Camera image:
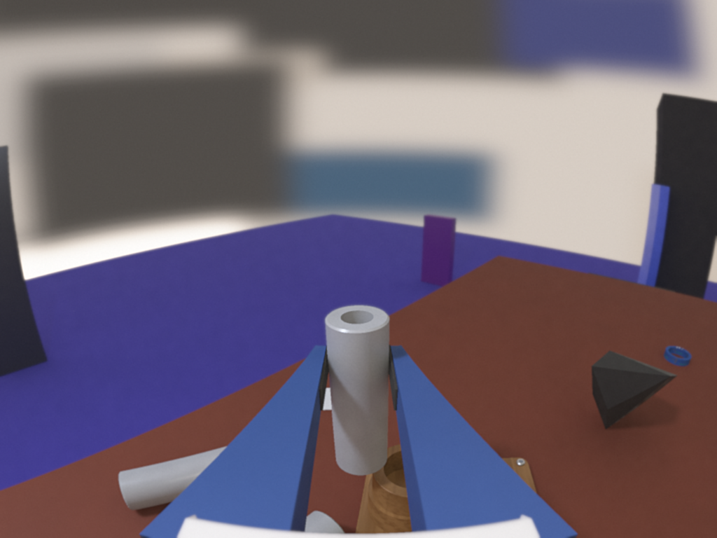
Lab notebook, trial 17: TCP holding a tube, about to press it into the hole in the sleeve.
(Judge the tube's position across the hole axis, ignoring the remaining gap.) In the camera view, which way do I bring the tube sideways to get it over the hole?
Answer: To the right

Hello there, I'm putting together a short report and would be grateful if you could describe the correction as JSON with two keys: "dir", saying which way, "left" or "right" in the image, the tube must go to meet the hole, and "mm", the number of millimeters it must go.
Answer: {"dir": "right", "mm": 24.8}

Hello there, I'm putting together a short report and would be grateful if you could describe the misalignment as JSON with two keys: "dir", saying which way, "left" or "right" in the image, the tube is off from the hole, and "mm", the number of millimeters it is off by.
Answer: {"dir": "left", "mm": 24.8}

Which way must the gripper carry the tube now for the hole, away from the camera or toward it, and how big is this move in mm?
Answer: Away from the camera, 4.8 mm.
